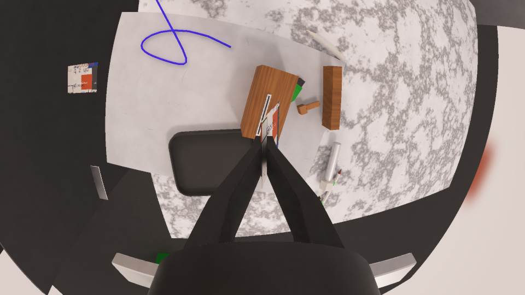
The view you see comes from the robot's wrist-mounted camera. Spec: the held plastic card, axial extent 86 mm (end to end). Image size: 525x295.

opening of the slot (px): (263,115)
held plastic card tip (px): (278,124)
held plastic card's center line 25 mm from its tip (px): (274,131)
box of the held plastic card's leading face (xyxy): [277, 102, 279, 145]
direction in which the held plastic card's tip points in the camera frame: [0.21, -0.41, 0.89]
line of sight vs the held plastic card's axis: 18°
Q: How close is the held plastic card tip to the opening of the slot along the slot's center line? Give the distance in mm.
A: Unclear at this size: about 31 to 57 mm. A closer look would settle it.
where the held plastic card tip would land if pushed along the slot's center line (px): (270,115)
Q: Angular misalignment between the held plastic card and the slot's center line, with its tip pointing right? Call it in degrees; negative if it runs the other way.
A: +22
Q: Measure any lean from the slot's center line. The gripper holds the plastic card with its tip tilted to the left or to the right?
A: The tip is tilted to the right.
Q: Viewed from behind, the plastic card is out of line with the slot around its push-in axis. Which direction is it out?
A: Counterclockwise
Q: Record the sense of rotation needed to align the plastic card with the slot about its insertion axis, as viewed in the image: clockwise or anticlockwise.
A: clockwise
